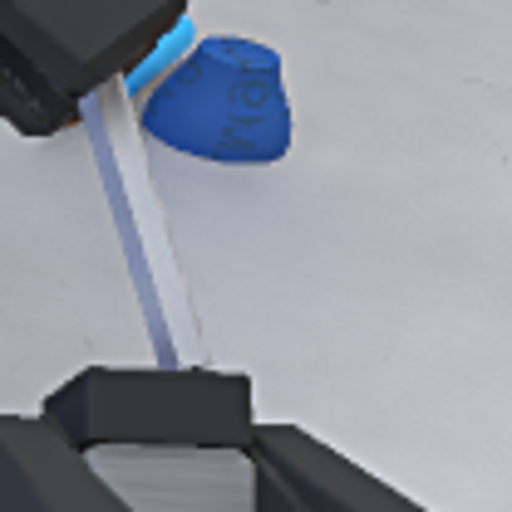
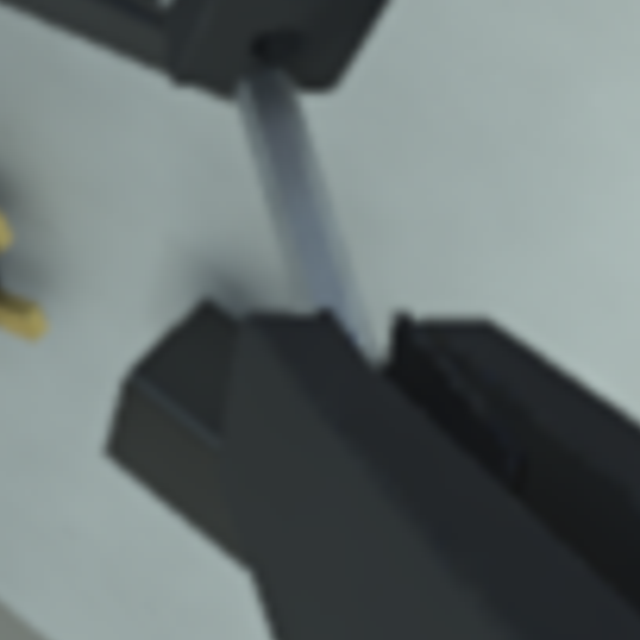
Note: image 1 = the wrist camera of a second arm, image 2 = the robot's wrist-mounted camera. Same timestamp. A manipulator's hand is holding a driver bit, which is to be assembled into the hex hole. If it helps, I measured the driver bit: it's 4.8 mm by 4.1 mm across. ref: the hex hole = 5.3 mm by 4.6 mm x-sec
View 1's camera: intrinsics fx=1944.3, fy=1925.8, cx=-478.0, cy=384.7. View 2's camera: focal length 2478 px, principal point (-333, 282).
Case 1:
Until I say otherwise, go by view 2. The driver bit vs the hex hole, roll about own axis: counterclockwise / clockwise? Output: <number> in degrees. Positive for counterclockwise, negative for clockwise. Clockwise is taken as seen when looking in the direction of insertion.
-6

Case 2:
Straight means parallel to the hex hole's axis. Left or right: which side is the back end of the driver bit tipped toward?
Right

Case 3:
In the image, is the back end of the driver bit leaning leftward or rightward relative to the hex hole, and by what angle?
Rightward, 7°

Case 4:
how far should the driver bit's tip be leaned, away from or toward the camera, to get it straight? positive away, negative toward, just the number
-13°

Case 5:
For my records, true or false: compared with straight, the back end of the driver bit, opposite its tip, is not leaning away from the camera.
True

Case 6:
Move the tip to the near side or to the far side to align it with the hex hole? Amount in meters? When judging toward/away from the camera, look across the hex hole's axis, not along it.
Near side, 0.0039 m

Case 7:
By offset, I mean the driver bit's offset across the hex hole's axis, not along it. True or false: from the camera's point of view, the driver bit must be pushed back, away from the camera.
False

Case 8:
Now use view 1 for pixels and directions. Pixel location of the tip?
(188, 374)

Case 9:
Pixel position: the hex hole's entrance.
(142, 386)

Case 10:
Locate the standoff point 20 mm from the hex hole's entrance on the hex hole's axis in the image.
(135, 180)

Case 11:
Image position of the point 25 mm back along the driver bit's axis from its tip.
(112, 127)

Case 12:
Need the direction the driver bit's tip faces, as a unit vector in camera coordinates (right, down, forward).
[0.21, 0.95, -0.24]

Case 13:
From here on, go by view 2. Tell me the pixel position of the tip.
(263, 85)

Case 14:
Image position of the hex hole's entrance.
(278, 45)

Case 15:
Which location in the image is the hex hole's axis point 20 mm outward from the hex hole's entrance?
(310, 267)

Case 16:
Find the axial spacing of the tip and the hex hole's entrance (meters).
0.0012 m

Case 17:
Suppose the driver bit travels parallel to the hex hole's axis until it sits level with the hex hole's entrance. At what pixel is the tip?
(261, 72)

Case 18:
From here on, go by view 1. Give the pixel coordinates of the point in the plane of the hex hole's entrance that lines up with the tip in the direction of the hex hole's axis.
(189, 387)

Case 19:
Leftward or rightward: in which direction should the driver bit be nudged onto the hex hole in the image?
Leftward
